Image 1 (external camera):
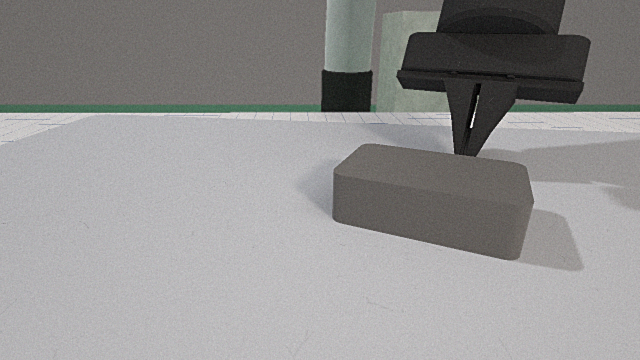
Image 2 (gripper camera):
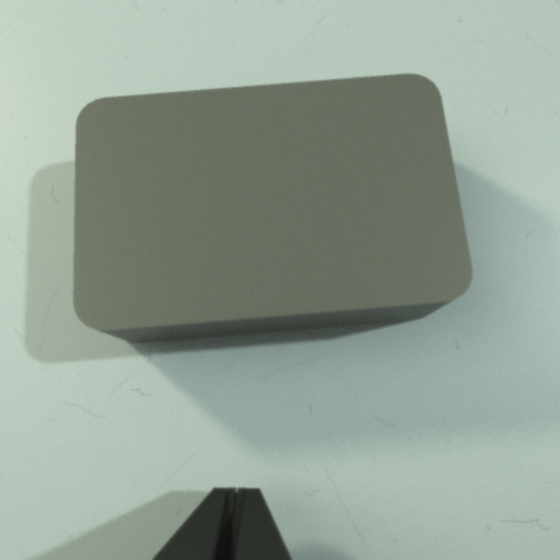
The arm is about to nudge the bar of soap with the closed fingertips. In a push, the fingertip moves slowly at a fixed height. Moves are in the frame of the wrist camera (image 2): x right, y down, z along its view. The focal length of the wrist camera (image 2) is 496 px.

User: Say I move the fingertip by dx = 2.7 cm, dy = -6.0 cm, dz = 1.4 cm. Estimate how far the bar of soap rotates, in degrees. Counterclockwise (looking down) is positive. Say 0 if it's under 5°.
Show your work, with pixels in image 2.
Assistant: The push goes from [237, 516] to [348, 251].
In image 2, it goes mostly up.
The center of mass is at [267, 214]. Projected to the push's height, it's at [268, 219].
The push's line passes right of the center of mass.
Pushing up, right of the center of mass, turns it counterclockwise.
Answer: 25
